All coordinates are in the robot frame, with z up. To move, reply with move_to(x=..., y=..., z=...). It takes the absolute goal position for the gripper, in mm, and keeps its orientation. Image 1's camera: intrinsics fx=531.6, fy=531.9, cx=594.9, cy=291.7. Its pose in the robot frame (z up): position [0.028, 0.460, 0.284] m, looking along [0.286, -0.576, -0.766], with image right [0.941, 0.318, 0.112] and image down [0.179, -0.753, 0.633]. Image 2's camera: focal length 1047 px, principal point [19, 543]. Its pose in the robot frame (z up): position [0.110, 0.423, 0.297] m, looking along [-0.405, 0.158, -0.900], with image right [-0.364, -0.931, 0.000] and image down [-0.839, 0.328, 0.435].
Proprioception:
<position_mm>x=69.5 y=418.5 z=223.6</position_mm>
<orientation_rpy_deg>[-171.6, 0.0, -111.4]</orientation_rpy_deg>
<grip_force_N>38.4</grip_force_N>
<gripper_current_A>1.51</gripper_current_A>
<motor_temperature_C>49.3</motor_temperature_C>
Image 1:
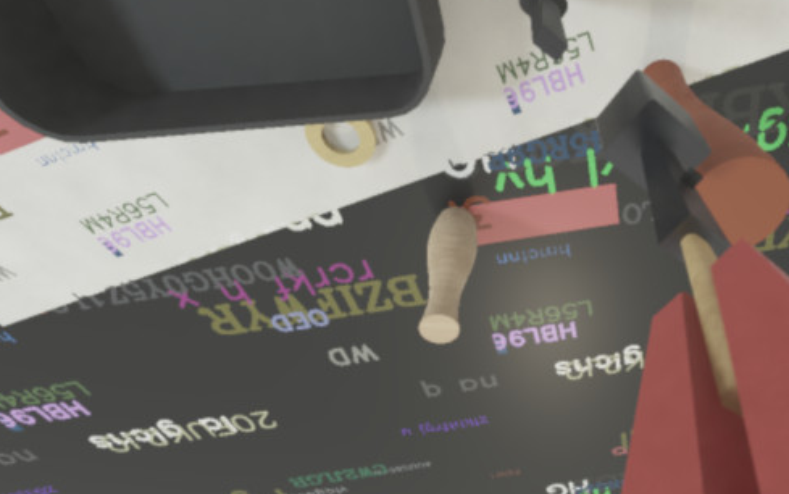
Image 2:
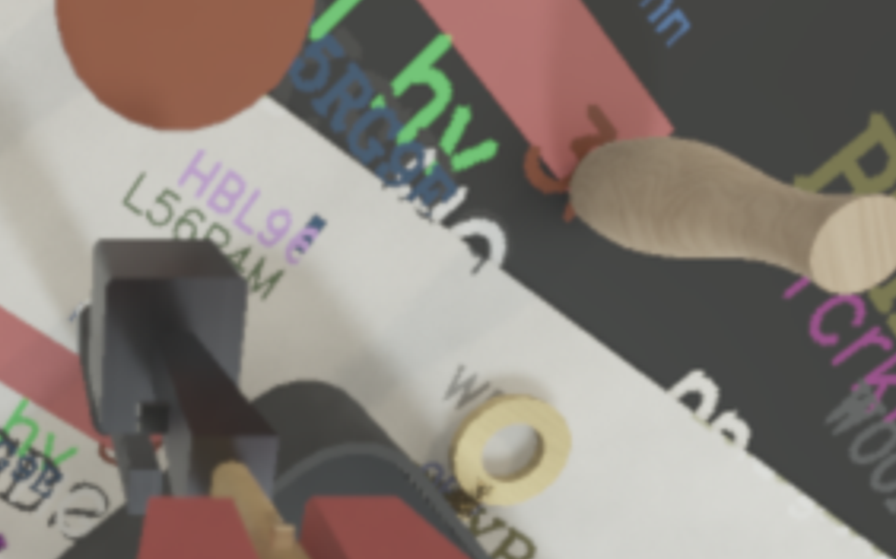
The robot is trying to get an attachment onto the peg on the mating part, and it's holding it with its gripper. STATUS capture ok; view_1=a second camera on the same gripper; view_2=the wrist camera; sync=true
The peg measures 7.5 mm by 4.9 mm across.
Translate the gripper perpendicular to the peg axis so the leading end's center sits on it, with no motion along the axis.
move_to(x=42.2, y=428.2, z=223.6)
